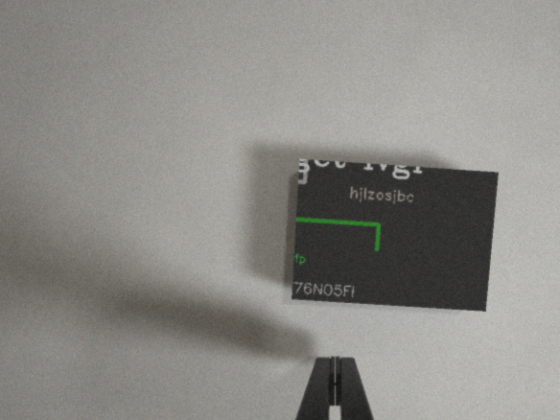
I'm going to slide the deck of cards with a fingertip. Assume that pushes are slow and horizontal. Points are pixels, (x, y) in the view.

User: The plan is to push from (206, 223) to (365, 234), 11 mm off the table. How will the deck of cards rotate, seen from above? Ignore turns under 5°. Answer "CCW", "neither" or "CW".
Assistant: neither
